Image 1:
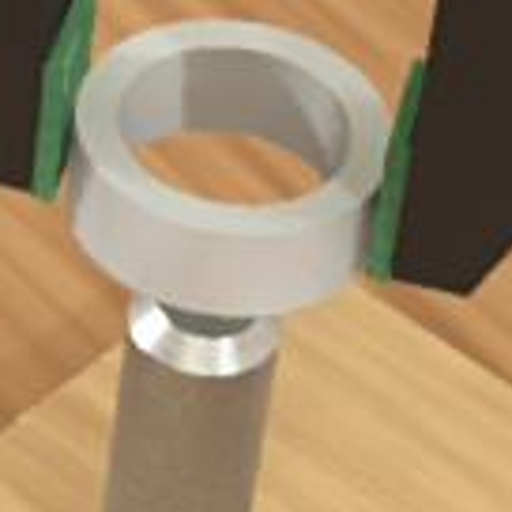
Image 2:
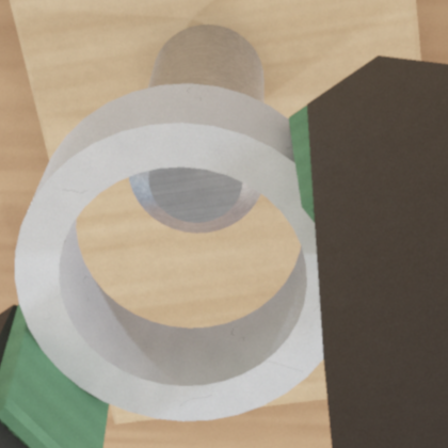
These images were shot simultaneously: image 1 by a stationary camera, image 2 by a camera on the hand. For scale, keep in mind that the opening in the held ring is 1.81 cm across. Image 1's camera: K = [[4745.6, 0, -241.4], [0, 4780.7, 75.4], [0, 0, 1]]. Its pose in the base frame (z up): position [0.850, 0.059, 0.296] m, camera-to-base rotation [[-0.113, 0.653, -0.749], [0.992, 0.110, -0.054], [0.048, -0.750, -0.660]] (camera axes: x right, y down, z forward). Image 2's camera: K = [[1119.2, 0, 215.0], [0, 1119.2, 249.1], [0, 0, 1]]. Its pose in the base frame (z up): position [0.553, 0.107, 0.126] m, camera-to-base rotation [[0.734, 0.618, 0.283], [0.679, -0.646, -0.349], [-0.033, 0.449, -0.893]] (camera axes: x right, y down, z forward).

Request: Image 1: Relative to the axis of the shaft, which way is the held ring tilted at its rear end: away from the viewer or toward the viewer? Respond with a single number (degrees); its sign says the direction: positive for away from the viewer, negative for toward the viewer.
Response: 0
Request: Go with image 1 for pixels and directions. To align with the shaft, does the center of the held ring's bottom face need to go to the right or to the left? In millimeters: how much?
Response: 0.0 mm
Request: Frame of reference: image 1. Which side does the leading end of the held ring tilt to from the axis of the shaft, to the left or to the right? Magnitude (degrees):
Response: 0 deg
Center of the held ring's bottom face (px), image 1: (221, 208)
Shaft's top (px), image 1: (207, 302)
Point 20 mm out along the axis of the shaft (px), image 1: (236, 112)
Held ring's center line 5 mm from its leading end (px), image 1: (228, 160)
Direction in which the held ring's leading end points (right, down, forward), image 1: [-0.05, 0.75, 0.66]
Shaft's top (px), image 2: (195, 180)
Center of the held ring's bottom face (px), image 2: (189, 230)
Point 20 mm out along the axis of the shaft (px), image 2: (181, 290)
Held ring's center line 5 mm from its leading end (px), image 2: (185, 258)
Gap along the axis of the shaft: 10.0 mm
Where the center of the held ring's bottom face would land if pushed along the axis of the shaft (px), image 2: (195, 180)
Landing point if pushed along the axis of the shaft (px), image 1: (207, 301)
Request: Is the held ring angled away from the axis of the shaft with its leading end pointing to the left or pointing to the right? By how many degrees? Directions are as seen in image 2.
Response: 0 deg
